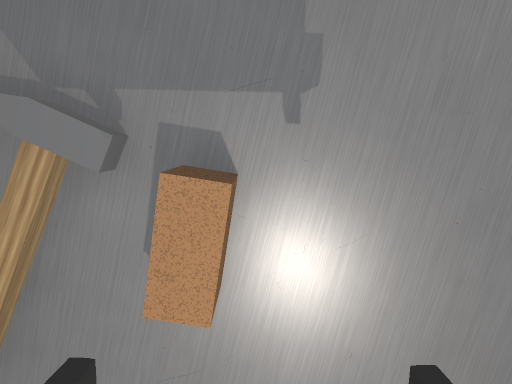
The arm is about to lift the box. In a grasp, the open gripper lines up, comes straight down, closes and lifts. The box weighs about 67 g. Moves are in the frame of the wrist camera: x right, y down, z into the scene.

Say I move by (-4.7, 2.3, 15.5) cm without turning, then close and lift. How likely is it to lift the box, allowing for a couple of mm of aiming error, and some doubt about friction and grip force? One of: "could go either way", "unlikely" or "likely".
could go either way

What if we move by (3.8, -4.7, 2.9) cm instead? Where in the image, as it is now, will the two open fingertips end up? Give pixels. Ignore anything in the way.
(228, 213) and (471, 218)

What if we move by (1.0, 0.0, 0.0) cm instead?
(128, 374) and (439, 381)
